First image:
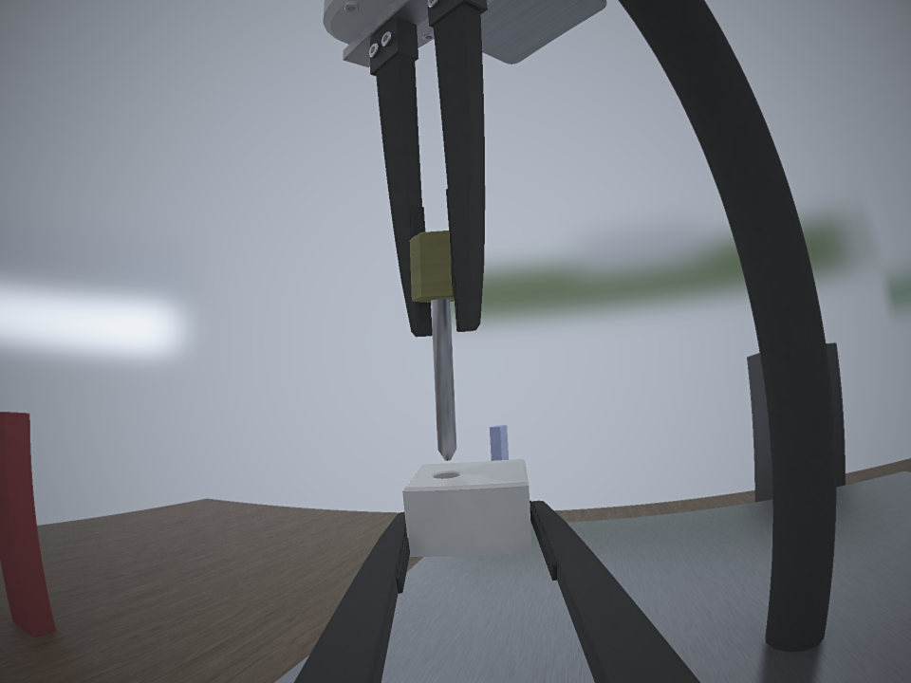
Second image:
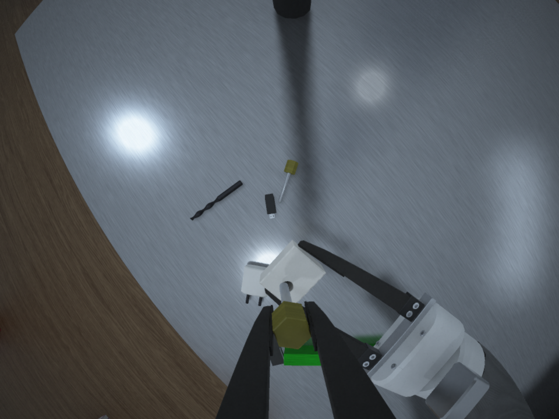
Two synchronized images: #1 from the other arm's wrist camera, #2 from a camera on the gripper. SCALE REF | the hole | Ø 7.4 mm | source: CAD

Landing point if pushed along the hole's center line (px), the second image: [283, 283]

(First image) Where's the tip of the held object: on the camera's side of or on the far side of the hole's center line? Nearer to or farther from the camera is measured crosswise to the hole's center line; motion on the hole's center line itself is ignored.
Far side
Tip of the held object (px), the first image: [447, 460]
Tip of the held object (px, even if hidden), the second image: [283, 284]
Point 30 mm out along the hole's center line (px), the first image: [437, 367]
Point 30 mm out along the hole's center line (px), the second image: [289, 306]
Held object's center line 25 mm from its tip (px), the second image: [286, 299]
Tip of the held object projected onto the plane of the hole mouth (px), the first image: [448, 471]
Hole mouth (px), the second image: [287, 286]
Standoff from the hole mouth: 3 mm
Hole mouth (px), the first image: [446, 474]
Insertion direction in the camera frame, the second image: [-0.01, -0.08, 1.00]
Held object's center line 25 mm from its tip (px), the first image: [443, 372]

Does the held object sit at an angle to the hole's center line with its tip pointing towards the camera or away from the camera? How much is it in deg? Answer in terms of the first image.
1° away
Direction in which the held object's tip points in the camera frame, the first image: [0.04, 1.00, 0.00]

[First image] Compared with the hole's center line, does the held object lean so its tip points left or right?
Left

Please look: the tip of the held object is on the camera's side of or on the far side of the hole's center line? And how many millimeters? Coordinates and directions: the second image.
3 mm to the camera's side

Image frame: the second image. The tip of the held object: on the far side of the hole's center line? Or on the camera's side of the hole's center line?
Camera's side
